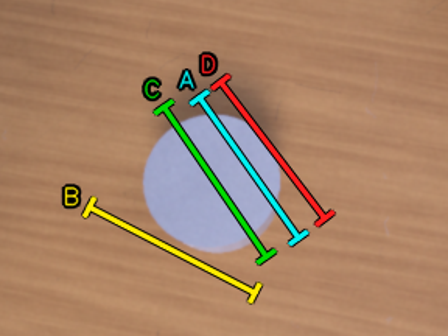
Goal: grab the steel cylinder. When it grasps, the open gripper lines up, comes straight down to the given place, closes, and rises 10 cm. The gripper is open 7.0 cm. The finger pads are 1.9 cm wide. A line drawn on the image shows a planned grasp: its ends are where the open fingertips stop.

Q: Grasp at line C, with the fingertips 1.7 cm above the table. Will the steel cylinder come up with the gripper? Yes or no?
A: Yes
